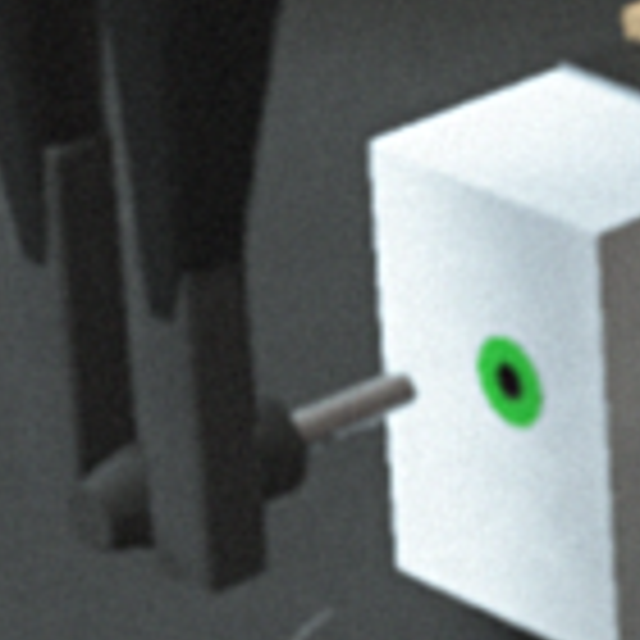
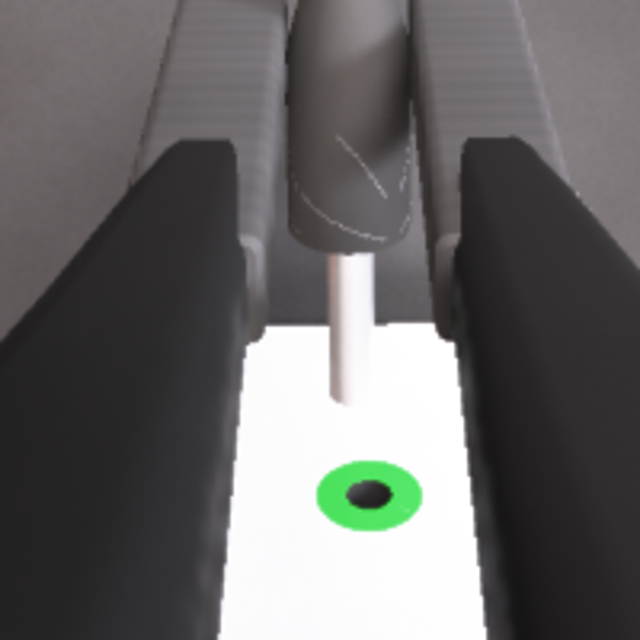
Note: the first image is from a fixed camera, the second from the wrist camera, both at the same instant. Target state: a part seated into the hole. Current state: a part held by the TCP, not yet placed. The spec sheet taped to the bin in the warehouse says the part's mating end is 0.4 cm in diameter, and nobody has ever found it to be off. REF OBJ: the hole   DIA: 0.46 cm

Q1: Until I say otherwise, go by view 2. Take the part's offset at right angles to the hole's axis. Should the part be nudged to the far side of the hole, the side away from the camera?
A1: Yes
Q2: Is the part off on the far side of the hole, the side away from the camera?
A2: No
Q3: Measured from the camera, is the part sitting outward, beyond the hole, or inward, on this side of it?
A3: Inward
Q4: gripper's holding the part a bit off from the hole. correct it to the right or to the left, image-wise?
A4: to the right
